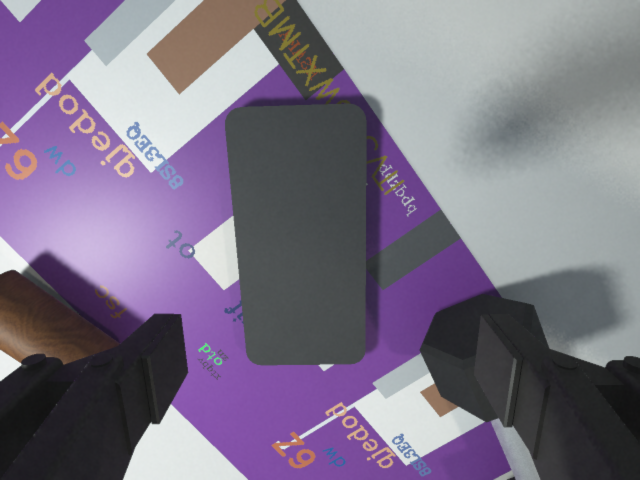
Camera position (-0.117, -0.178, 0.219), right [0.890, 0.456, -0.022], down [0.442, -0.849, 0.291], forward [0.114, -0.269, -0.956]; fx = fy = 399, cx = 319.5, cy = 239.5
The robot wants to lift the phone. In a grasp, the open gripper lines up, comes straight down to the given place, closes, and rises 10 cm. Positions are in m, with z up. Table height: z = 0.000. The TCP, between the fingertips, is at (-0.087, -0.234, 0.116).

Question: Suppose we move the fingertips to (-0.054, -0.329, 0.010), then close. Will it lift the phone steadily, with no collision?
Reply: No

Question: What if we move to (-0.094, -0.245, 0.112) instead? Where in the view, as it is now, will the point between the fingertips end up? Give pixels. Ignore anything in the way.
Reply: (295, 353)

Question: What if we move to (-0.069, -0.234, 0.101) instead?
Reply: (378, 341)

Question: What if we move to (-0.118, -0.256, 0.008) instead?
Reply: (263, 247)

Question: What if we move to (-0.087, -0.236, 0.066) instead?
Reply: (327, 282)

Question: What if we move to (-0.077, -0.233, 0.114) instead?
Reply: (361, 351)

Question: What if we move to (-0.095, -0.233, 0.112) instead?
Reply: (308, 323)

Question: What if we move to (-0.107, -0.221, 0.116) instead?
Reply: (288, 277)

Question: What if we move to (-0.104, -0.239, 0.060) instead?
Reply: (289, 266)
